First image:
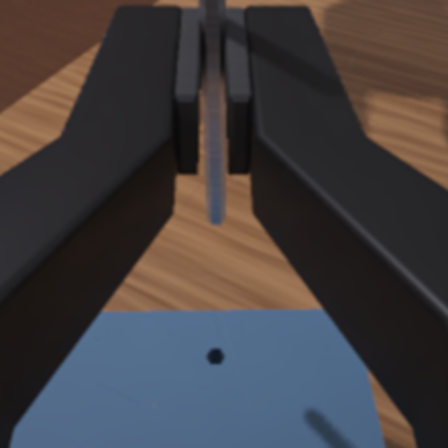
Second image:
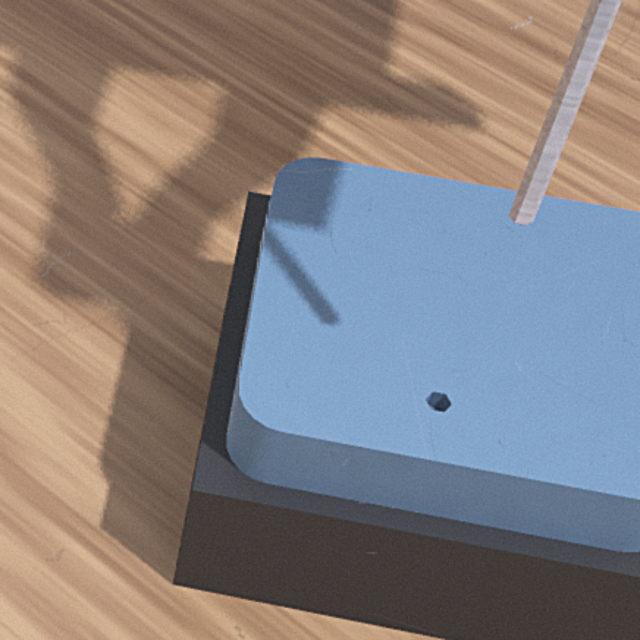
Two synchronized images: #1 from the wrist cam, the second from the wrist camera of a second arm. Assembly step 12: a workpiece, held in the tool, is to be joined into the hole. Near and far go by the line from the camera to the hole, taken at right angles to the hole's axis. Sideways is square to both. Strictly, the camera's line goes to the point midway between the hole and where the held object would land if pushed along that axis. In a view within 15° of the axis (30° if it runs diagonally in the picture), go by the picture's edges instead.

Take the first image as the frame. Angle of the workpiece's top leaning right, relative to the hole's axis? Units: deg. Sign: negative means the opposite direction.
-1

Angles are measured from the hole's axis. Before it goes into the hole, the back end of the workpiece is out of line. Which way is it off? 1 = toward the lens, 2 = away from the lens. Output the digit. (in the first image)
1

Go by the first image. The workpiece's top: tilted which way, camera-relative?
Toward the camera.

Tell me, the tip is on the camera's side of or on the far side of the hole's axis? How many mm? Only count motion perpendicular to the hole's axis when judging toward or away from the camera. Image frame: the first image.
1 mm to the camera's side

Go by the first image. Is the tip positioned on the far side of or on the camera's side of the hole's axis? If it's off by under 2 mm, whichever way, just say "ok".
ok
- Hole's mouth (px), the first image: (215, 356)
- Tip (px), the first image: (216, 218)
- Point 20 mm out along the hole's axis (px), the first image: (215, 293)
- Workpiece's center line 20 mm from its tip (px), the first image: (215, 150)
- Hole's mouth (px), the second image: (438, 401)
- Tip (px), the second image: (520, 219)
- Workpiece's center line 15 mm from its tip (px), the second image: (560, 117)
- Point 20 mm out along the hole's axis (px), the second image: (475, 322)
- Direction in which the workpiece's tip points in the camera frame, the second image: [-0.09, 0.72, 0.69]
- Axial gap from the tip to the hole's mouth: 41 mm
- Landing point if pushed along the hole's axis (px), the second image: (438, 397)
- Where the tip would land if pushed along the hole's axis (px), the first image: (215, 360)
